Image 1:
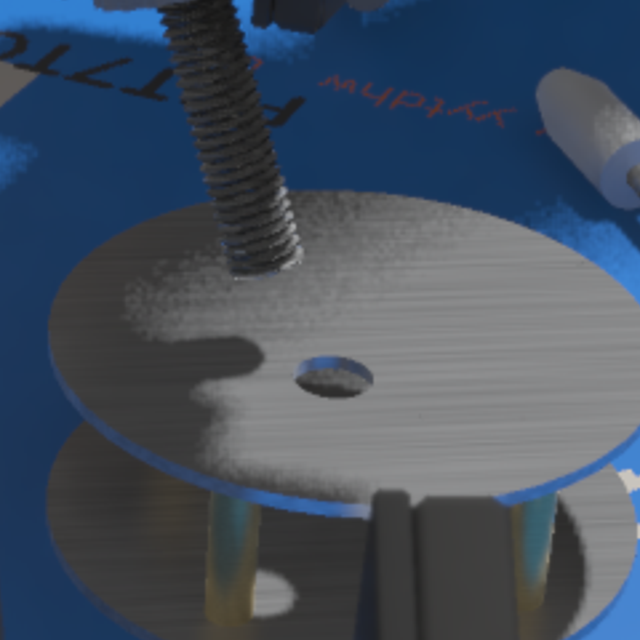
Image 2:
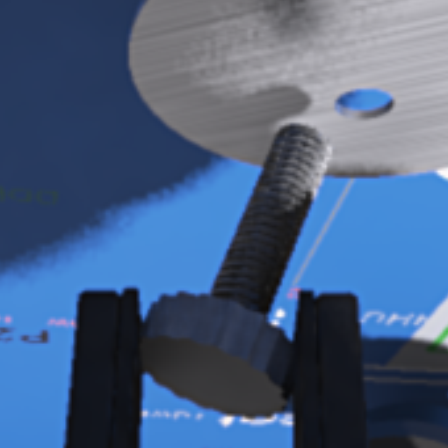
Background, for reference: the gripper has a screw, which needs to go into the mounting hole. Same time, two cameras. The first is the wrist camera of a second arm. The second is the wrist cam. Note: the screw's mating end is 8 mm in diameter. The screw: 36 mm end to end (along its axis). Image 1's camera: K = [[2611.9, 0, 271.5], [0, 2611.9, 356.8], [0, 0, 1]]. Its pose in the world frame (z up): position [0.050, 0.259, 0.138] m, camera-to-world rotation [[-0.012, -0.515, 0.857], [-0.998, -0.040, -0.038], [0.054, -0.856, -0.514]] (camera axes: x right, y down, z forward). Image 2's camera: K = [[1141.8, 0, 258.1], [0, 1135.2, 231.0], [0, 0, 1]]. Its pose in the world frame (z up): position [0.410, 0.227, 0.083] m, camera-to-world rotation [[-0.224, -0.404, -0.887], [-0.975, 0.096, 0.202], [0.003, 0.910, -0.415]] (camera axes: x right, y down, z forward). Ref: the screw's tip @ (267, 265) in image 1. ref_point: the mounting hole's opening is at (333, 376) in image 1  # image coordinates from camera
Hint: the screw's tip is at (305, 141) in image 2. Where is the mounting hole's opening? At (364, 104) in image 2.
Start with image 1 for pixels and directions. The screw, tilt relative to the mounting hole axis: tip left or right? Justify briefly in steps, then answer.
Tip at (267, 265)
20 mm back along its center line: (216, 79)
If it were straight, that would be at (277, 86)
The difference has a component of 63.1 px left
At about 10.2 px/mm, that's 63.1 / 10.2 = 6.2 mm
Its tail end leans asin(6.2 / 20) = 18° that way, so its tip points right
Final answer: Right
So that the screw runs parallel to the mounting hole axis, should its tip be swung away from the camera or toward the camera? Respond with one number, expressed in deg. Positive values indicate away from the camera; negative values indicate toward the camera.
10
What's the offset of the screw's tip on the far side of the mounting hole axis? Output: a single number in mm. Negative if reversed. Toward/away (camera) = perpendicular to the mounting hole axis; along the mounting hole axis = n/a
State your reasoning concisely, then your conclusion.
Image 1: tip at (267, 265), mounting hole at (333, 376)
Image 2: tip at (305, 141), mounting hole at (364, 104)
Let g be the gap along the axis, d the offset away from image 1's camera, and s the offset to the right in image 1
s ≈ -7.4 mm
In image 1 it looks 10.7 mm out along the axis: 0.85 g + 0.52 d + 0.01 s = 10.7
In image 2 it looks 4.4 mm out along the axis: 0.86 g - 0.51 d - 0.03 s = 4.4
Solving: g = 8.7 mm, d = 6.5 mm
Final answer: 6.5
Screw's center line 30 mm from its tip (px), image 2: (226, 335)
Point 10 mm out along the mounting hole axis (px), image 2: (367, 168)
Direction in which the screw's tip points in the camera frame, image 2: [0.33, -0.80, 0.50]
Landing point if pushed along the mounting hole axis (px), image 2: (304, 84)
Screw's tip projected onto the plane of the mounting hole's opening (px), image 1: (262, 339)
